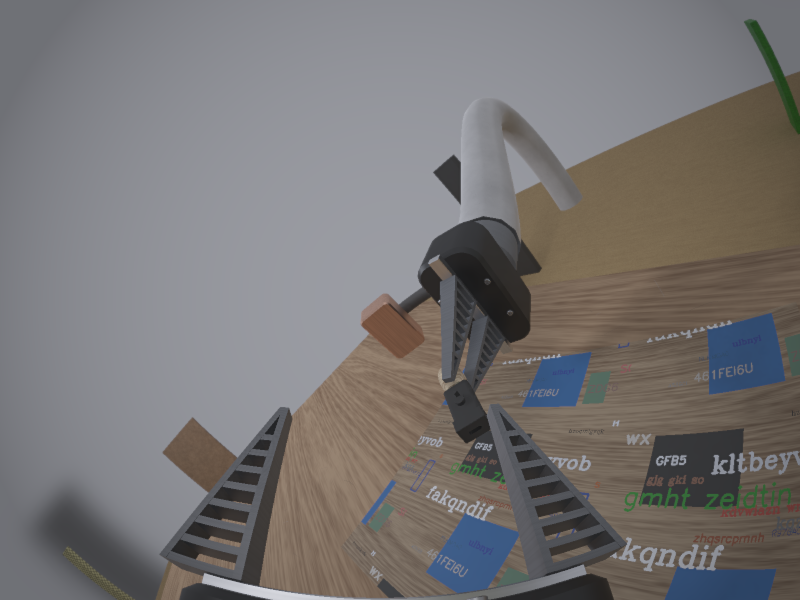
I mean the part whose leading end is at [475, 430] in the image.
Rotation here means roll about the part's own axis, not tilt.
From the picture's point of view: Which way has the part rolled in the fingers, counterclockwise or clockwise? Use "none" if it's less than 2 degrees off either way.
clockwise
